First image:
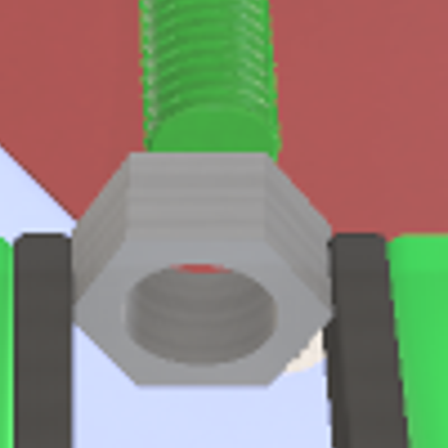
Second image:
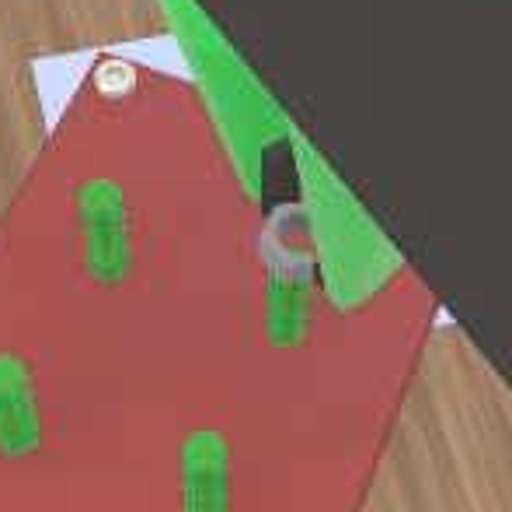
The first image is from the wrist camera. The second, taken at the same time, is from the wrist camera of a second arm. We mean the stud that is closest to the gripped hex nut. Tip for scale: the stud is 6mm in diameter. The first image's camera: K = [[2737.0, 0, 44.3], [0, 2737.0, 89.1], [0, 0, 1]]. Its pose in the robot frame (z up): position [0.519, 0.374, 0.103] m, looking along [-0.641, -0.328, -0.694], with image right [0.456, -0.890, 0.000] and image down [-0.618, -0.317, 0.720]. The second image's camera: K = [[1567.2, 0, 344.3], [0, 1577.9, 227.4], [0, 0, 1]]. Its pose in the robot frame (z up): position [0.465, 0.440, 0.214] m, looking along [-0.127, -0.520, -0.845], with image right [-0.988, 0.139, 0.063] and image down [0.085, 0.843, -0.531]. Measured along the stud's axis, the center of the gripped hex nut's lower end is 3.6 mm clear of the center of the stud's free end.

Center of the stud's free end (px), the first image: [212, 152]
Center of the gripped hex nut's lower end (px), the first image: [201, 223]
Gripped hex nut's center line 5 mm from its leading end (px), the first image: [199, 313]
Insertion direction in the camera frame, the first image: [0.00, -0.72, 0.69]
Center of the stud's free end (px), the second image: [290, 263]
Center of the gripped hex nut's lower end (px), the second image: [297, 251]
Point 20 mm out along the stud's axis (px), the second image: [295, 184]
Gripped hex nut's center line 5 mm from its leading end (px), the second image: [299, 233]
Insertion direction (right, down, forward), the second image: [-0.06, 0.53, 0.84]
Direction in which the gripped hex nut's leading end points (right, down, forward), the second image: [-0.10, 0.49, 0.87]
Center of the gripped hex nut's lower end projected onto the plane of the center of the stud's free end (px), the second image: [296, 264]
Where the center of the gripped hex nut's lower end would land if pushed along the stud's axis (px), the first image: [198, 161]
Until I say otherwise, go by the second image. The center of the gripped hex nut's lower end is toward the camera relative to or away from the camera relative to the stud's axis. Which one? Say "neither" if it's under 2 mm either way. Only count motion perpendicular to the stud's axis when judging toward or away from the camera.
neither
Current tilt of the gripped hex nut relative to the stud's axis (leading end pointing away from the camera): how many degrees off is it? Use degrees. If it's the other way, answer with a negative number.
3
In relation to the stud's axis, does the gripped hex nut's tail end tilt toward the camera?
Yes
